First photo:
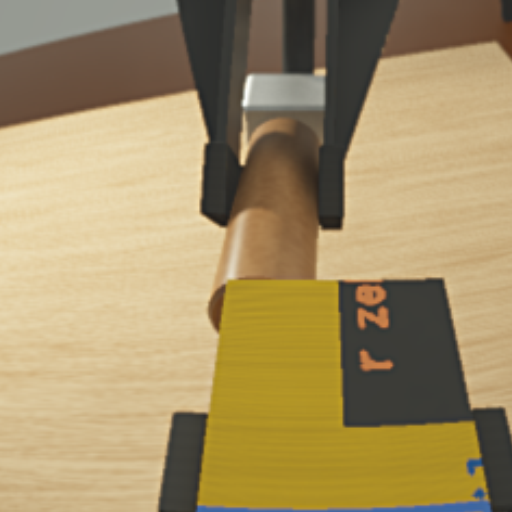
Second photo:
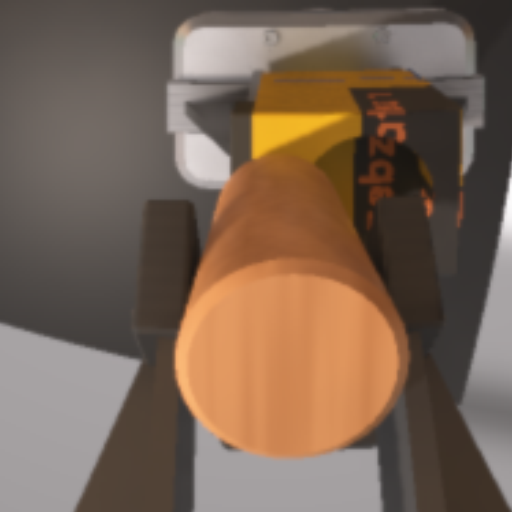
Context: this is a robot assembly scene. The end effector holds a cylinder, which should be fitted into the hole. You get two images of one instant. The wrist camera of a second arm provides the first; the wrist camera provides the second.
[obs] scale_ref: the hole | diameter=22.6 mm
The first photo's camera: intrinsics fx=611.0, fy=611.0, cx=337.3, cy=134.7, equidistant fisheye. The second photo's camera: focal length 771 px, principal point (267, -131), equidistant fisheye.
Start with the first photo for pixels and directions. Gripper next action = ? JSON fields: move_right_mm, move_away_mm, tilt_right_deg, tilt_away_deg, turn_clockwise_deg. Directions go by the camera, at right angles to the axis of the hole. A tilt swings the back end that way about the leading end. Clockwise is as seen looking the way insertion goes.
{"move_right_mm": 15.1, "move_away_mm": 0.4, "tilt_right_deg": -2, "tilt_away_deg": -5, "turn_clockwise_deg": 0}
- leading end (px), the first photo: (260, 321)
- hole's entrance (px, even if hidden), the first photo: (343, 336)
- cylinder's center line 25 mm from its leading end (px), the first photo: (271, 239)
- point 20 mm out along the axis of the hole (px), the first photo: (339, 260)
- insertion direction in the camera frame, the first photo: [0.03, 0.54, -0.84]
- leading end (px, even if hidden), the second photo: (278, 211)
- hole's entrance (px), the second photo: (367, 198)
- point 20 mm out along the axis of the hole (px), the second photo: (382, 237)
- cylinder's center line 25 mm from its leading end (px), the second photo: (281, 249)
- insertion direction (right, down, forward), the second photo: [0.02, 0.13, 0.99]
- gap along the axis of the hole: 3 mm
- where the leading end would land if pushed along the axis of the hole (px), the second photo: (278, 206)
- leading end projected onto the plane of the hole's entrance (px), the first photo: (259, 333)
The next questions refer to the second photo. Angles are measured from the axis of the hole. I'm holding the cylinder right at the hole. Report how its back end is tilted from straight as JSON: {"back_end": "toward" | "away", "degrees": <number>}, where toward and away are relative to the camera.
{"back_end": "toward", "degrees": 5}
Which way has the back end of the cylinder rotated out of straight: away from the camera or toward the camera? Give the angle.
Toward the camera, 5°
